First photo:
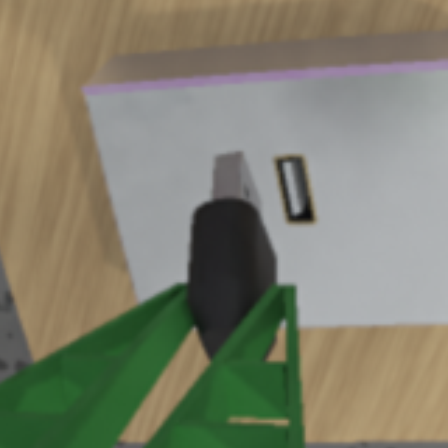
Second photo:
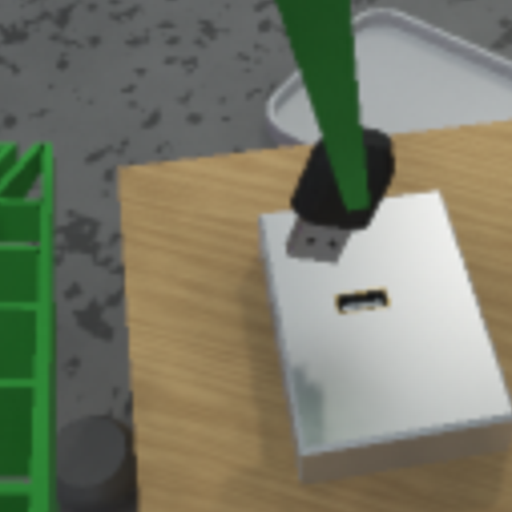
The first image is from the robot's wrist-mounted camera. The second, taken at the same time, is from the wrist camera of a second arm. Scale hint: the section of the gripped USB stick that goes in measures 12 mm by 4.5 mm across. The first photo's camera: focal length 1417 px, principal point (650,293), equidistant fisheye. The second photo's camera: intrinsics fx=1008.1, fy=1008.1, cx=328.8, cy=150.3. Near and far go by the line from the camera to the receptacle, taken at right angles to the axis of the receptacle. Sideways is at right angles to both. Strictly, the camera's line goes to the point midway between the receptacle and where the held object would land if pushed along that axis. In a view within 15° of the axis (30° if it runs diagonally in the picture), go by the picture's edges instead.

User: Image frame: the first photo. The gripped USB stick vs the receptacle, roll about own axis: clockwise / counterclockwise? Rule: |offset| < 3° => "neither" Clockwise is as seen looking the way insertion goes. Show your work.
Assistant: Across its leading end, its midline runs from (224,181) to (252,176)
Matched to the receptacle, that would run from (224,181) to (252,176)
So it's rolled about 0°
=> neither

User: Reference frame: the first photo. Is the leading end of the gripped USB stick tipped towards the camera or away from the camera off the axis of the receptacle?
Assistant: Towards

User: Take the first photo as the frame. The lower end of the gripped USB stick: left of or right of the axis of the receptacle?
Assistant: Left

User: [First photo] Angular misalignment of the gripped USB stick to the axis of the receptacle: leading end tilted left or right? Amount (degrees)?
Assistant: Left, 22°

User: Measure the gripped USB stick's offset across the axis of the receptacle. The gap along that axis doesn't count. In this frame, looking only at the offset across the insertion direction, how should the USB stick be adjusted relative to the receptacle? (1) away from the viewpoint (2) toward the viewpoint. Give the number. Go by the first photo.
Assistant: 1
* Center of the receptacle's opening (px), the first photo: (295,190)
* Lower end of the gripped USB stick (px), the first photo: (238,179)
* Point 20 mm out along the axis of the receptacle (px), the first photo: (261,246)
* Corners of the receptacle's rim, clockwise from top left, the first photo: (275,158), (302,156), (315,222), (288,223)
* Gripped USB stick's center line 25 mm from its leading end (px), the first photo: (232,307)
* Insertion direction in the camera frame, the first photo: [0.05, -0.51, 0.86]
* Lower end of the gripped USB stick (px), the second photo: (310,254)
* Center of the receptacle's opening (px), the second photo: (362,300)
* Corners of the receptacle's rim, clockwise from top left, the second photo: (335,295), (384,288), (389,305), (339,312)
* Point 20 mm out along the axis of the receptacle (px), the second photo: (366,250)
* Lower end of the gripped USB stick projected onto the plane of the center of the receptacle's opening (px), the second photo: (310,310)
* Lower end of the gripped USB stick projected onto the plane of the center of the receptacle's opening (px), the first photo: (279,120)

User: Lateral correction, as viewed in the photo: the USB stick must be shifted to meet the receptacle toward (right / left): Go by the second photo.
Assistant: Right

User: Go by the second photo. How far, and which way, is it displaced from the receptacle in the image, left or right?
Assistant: 12.5 mm left

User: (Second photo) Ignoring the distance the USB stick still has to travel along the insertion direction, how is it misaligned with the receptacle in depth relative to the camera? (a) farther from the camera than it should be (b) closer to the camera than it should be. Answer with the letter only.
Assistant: b

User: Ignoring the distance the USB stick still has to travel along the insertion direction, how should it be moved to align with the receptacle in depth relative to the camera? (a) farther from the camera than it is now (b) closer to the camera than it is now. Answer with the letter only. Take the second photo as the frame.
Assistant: a
